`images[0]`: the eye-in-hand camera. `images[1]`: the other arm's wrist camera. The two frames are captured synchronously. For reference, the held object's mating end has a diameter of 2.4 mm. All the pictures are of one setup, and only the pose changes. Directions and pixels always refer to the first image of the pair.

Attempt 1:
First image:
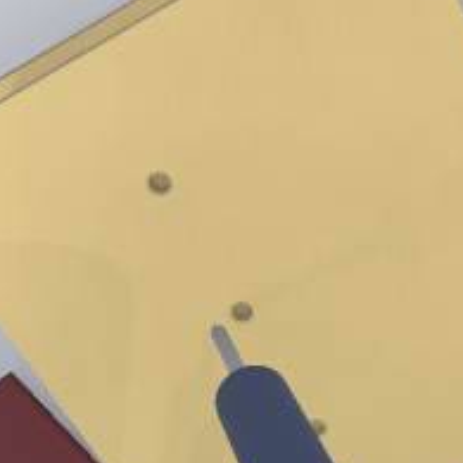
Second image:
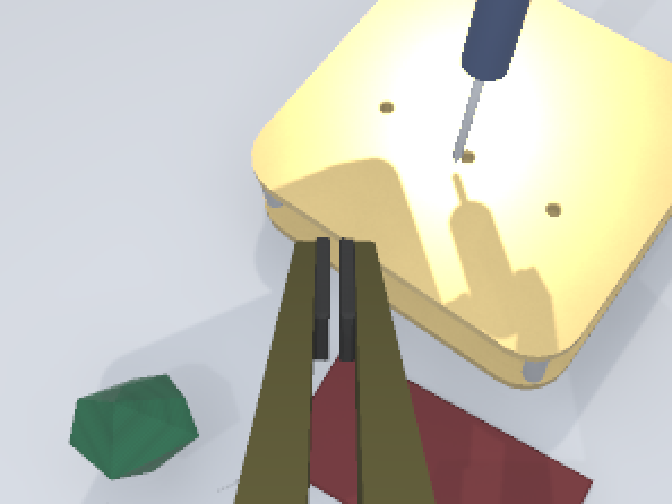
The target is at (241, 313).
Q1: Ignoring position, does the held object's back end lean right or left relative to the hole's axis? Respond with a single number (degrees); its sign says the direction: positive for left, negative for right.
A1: -12.0
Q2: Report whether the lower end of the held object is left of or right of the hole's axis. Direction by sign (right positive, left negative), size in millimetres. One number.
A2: -3.8
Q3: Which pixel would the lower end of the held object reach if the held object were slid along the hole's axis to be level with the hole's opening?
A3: (215, 320)

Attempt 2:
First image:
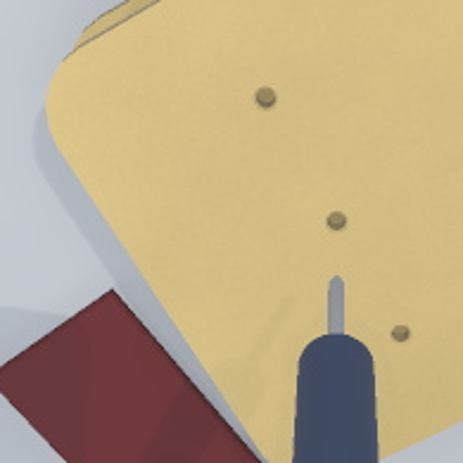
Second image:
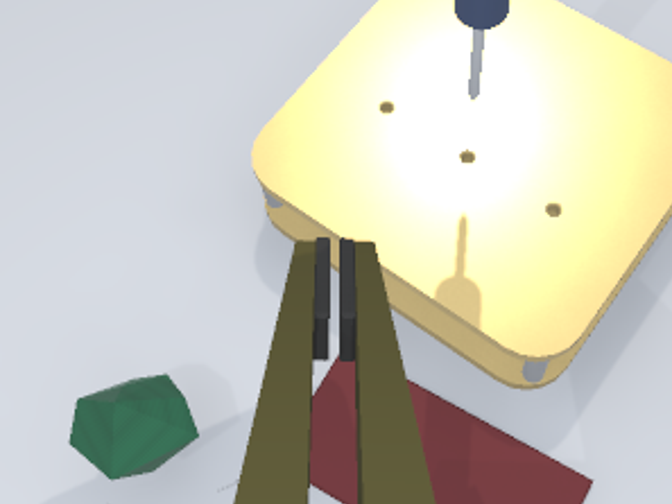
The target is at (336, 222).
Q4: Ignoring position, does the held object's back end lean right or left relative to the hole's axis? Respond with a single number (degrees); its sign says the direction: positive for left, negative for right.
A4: 0.0
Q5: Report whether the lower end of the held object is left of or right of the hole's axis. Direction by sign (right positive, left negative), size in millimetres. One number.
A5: 0.0
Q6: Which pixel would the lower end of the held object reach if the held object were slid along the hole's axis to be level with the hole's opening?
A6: (336, 222)

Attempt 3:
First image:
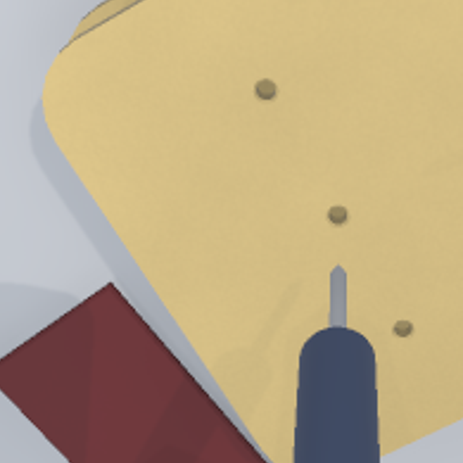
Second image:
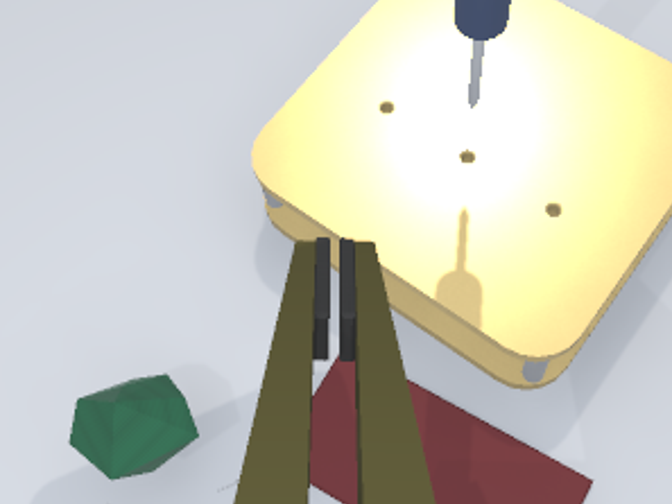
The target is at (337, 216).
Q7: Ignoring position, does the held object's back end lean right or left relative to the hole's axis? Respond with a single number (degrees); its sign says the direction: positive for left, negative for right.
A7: 0.2
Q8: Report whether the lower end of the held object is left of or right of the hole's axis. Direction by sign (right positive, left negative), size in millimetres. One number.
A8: 0.1
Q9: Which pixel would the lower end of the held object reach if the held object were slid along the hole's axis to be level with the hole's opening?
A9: (338, 216)

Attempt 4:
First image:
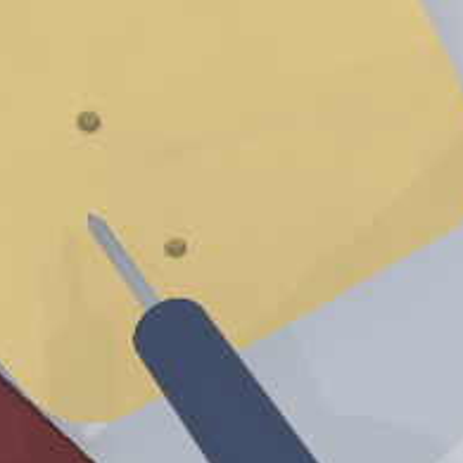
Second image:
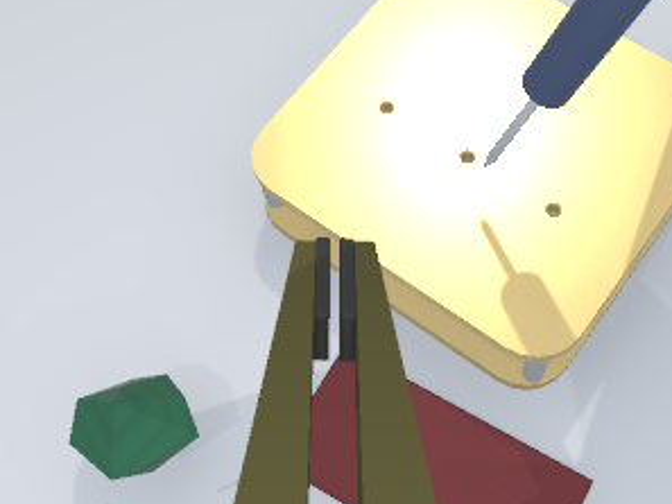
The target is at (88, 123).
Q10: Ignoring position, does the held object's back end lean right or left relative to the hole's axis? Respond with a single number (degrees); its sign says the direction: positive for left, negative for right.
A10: -17.2
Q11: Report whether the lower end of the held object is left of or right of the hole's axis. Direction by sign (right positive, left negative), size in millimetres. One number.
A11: -0.6
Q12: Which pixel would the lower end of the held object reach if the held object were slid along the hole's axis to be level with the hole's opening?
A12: (87, 184)
